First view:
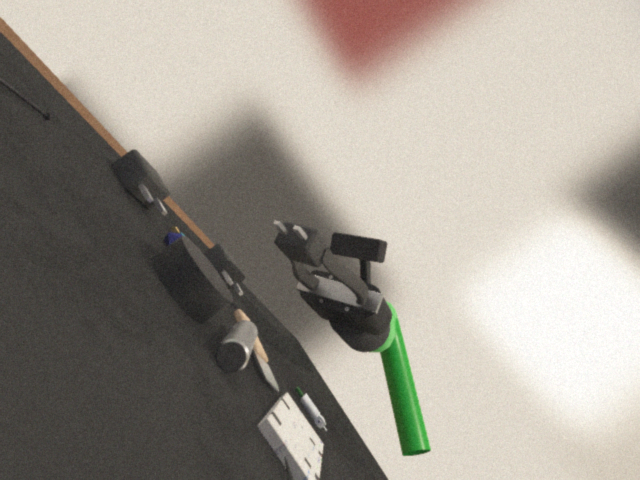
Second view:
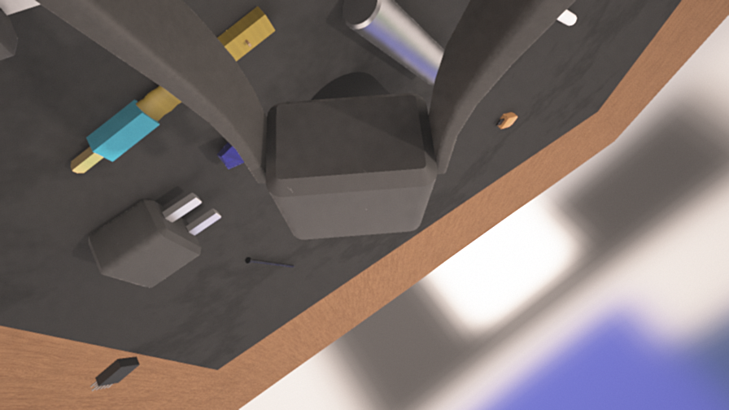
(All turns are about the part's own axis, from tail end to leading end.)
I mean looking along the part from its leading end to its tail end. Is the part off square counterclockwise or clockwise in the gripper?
clockwise
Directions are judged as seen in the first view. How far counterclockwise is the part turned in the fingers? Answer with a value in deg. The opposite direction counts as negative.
-2
